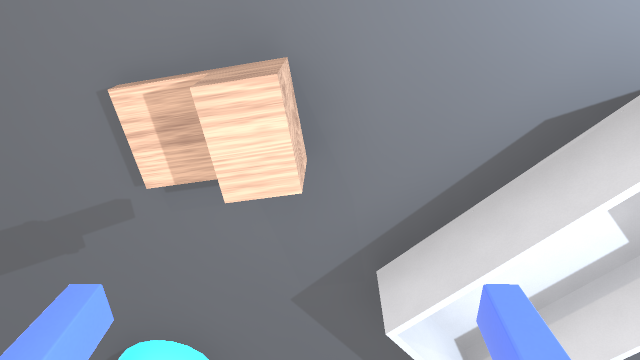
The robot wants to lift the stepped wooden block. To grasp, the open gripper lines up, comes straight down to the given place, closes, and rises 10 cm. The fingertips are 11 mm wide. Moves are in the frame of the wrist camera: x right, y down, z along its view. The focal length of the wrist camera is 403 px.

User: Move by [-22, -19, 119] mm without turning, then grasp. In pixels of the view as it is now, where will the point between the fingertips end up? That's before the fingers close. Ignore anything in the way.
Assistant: [264, 195]

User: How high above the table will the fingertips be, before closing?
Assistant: 11 mm

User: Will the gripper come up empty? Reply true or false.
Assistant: true

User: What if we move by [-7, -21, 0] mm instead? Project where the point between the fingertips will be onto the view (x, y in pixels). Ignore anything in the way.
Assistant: [257, 205]
